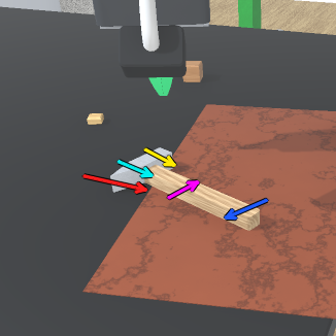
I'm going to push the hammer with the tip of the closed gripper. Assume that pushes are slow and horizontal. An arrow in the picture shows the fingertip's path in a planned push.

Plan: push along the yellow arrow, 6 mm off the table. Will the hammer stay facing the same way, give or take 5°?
No
